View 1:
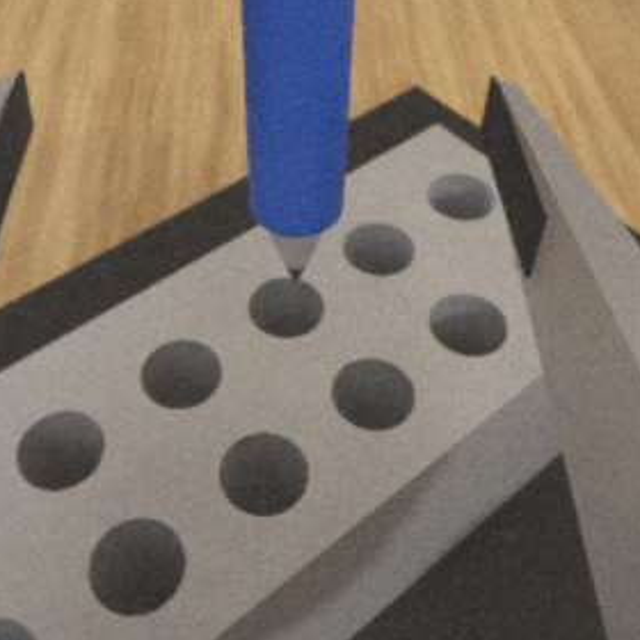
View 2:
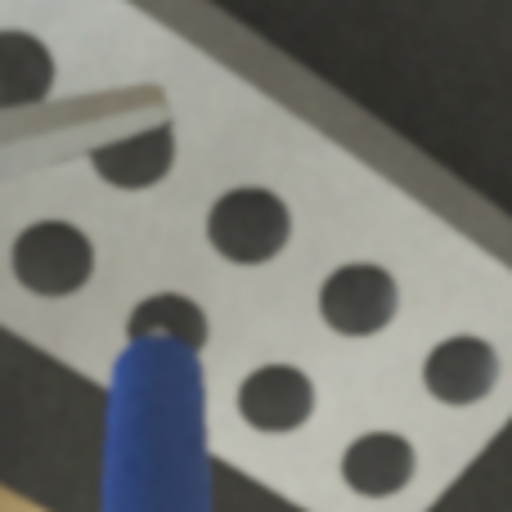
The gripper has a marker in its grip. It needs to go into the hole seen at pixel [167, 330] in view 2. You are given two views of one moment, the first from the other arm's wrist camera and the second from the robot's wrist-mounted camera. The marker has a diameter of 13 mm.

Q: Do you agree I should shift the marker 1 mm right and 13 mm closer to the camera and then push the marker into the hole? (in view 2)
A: Not yet. That move goes the wrong way. Move the marker 1 mm right and 13 mm farther from the camera. Then slide it straight in.
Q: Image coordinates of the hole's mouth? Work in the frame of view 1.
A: (373, 393)
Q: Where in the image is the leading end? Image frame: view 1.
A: (295, 276)
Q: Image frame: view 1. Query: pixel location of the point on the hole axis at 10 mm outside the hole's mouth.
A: (377, 357)
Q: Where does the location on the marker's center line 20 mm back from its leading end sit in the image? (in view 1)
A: (296, 179)
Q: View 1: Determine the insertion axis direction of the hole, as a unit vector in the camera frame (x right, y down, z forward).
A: [0.02, 0.76, 0.65]
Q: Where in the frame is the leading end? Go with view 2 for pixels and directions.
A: (158, 329)
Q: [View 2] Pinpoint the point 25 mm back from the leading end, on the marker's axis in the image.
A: (157, 409)
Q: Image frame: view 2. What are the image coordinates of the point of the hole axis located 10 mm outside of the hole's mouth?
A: (168, 356)
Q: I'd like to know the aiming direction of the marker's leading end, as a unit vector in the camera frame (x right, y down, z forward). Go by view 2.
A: [-0.01, -0.54, 0.84]
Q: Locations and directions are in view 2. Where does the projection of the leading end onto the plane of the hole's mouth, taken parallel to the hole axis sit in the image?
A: (156, 258)
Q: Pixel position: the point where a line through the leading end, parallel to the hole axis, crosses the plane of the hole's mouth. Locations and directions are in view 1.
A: (294, 382)
